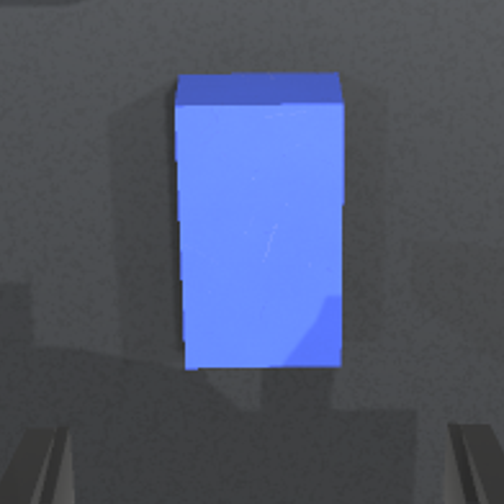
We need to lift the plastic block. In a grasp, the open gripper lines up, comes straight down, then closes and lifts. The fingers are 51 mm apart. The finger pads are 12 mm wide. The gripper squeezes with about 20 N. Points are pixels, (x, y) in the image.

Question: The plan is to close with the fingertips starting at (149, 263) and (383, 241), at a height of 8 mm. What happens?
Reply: It's held firmly, and lifts cleanly.
